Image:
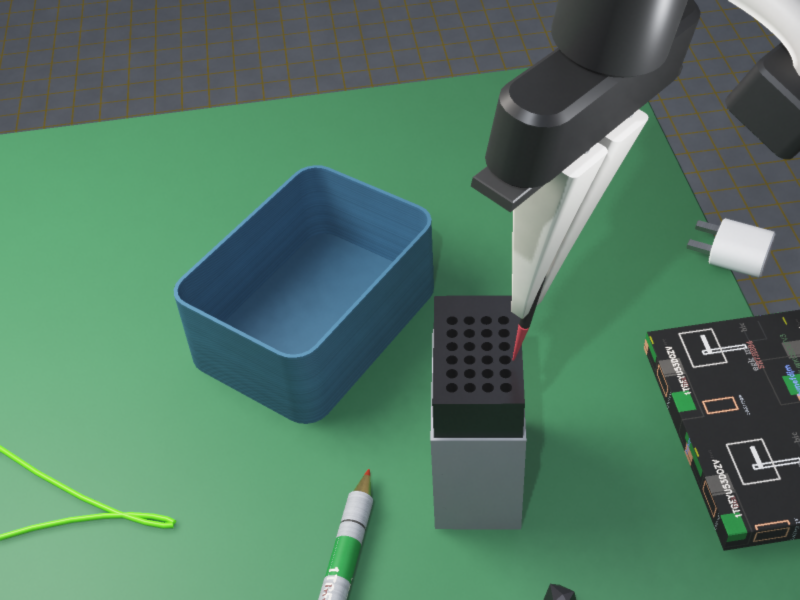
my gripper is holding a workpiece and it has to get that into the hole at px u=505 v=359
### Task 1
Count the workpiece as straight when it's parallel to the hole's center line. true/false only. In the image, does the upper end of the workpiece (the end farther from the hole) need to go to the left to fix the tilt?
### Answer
true
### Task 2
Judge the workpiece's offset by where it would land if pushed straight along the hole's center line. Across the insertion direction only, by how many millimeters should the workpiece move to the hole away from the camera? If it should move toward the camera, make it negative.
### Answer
+3 mm
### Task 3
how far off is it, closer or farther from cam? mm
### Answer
closer, 3 mm
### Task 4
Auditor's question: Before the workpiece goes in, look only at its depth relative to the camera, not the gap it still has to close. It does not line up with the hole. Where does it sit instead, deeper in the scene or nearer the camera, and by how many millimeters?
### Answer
Nearer the camera, 3 mm
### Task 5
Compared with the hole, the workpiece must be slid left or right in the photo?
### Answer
Left
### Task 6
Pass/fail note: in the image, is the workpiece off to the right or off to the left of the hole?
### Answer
Off to the right
